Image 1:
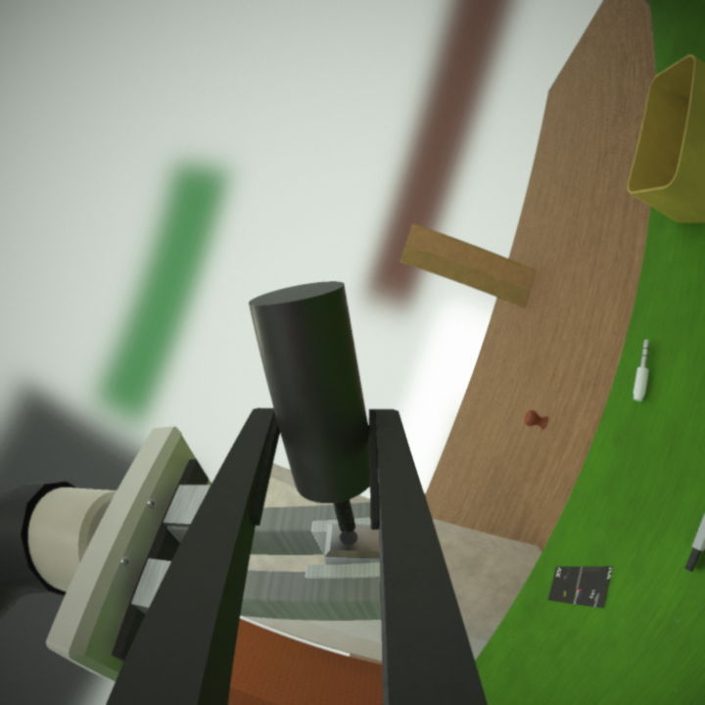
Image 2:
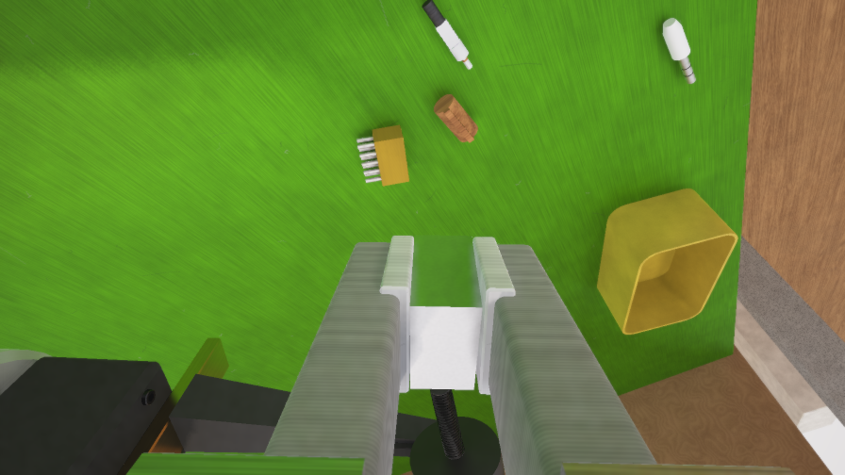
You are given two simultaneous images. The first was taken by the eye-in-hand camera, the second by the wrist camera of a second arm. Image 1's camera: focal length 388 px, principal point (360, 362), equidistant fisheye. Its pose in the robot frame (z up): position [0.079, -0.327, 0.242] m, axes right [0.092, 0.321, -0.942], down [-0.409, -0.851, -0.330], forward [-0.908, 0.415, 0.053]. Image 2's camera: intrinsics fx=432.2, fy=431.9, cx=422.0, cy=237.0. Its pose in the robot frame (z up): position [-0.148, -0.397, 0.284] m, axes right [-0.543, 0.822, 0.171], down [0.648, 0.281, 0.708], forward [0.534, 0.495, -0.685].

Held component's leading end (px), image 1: (347, 527)
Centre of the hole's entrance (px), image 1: (348, 537)
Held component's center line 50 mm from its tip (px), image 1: (319, 405)
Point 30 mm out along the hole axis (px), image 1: (346, 488)
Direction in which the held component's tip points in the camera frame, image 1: [0.15, 0.92, 0.35]
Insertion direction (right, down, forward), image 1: [0.00, 0.84, 0.54]
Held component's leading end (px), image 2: (440, 386)
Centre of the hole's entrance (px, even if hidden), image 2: (442, 367)
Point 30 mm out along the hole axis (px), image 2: (439, 438)
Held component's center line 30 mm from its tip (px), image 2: (458, 466)
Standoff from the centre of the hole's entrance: 7.2 mm
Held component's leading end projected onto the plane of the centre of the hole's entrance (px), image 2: (440, 368)
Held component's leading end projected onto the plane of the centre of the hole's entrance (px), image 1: (348, 538)

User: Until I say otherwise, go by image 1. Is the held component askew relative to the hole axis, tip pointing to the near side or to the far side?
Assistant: Near side

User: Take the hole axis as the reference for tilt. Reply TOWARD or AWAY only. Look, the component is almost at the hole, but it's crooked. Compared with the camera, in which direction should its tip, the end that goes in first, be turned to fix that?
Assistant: AWAY

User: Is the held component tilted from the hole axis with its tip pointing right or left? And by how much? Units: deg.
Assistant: Right, 8.0°

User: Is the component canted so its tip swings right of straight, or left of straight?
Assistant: Right

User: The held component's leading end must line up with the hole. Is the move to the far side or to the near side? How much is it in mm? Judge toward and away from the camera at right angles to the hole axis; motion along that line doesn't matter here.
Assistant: Far side, 0.3 mm

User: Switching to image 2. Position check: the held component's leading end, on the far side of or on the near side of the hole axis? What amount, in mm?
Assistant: Near side, 0.2 mm

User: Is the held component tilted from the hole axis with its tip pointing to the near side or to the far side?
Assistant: Far side

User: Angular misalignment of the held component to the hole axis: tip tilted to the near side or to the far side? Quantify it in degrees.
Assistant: Far side, 8.7°
